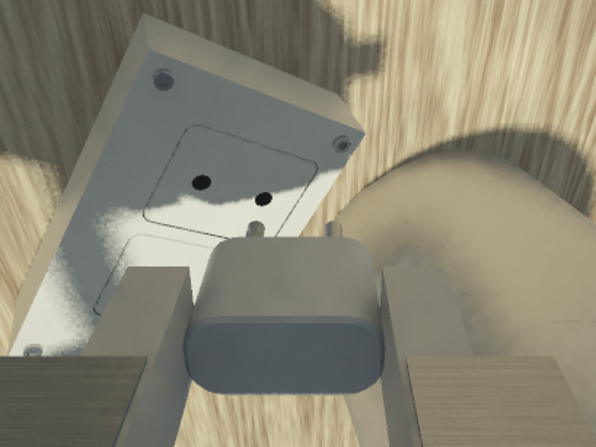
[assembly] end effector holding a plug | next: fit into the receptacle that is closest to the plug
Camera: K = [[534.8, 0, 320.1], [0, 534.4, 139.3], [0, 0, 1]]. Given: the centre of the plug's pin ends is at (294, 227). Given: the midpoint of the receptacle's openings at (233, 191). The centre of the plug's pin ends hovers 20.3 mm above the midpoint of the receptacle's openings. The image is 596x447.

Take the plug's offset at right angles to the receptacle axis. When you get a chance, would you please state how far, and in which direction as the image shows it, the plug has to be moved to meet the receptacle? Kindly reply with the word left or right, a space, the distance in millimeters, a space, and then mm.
left 11.6 mm
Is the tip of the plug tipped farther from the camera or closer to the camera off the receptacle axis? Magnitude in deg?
Farther, 14 deg
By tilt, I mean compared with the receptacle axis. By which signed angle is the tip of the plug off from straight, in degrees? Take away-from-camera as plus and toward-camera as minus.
+14°
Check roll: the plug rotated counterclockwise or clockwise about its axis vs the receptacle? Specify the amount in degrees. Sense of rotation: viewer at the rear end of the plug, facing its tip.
Counterclockwise, 30 deg
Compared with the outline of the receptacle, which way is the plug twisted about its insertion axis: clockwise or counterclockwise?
It's twisted counterclockwise.
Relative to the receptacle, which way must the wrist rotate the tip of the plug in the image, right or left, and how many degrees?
Left, 16 degrees
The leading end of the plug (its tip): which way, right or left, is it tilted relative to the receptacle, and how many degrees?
Right, 16°
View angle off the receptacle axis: 39 deg
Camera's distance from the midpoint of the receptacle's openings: 14.8 cm
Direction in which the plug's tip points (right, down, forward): [0.00, -0.40, 0.92]
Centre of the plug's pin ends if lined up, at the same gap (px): (249, 241)
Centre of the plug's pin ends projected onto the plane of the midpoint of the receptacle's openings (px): (274, 179)
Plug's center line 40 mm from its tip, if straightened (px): (354, 366)
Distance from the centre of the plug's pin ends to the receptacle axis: 11.6 mm
